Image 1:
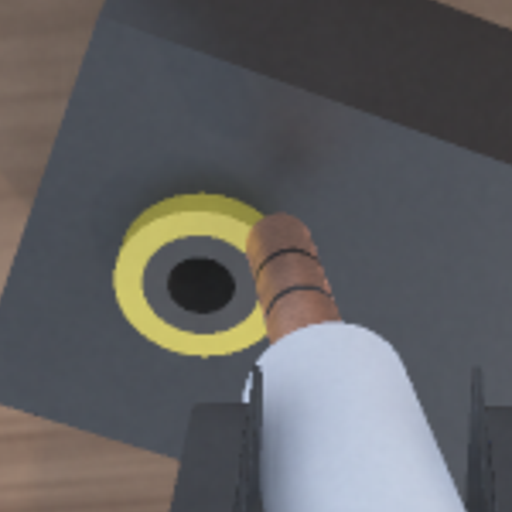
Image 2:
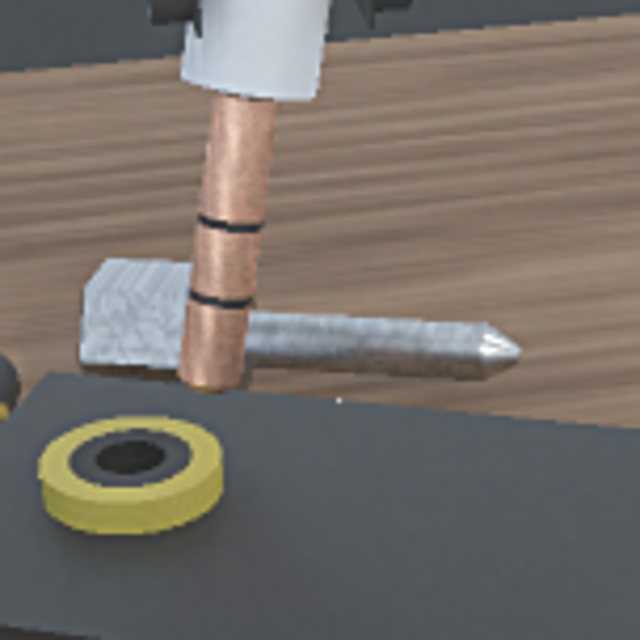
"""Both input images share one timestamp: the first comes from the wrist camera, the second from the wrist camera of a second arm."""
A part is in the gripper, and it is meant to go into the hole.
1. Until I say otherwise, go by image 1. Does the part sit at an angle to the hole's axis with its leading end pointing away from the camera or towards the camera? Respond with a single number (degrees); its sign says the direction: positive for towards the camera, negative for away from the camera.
-9.7
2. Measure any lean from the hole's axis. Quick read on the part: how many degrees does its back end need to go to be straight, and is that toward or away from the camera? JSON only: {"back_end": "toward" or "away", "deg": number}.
{"back_end": "away", "deg": 9.7}
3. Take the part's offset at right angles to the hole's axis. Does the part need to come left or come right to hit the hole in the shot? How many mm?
Left, 6.7 mm
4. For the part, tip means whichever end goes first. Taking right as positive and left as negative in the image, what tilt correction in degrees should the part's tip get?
9.7°
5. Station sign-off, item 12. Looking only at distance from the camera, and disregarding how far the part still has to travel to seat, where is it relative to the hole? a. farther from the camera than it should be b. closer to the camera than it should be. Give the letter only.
b
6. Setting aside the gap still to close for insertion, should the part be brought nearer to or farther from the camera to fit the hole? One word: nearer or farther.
farther
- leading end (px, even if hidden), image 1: (277, 239)
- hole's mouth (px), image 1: (201, 285)
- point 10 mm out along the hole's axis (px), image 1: (189, 344)
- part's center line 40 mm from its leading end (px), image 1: (348, 468)
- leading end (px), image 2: (207, 386)
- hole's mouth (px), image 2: (130, 457)
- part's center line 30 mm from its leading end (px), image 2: (248, 85)
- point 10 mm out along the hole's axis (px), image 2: (122, 364)
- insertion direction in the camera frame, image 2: [0.04, 0.87, 0.48]
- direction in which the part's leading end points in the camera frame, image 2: [-0.15, 0.93, 0.34]
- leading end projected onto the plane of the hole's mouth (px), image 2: (209, 416)
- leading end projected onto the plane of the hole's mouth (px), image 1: (279, 221)
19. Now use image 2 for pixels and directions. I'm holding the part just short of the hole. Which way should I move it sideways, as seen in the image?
Left.
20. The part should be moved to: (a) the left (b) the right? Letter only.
a
